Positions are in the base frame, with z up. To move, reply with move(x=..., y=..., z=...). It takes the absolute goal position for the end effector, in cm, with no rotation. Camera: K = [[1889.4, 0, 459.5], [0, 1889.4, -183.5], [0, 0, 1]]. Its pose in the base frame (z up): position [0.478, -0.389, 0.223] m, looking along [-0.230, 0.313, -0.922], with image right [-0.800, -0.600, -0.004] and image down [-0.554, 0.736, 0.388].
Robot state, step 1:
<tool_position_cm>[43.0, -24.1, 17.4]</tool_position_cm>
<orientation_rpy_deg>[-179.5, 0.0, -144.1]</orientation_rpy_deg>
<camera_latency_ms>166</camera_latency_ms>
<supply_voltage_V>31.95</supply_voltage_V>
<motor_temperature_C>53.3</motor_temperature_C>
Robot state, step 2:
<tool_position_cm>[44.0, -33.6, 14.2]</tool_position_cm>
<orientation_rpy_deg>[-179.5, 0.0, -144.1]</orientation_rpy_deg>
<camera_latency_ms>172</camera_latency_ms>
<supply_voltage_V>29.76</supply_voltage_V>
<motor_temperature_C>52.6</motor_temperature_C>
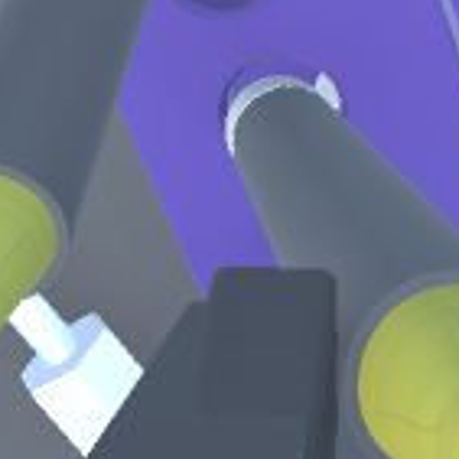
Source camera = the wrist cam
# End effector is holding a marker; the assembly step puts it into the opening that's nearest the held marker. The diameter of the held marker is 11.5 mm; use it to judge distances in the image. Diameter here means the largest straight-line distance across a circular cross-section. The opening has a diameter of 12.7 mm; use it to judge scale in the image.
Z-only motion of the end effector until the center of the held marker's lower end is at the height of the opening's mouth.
move(x=44.0, y=-33.6, z=13.8)
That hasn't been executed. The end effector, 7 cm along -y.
move(x=44.0, y=-40.6, z=14.2)
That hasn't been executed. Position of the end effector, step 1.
[43.0, -24.1, 17.4]
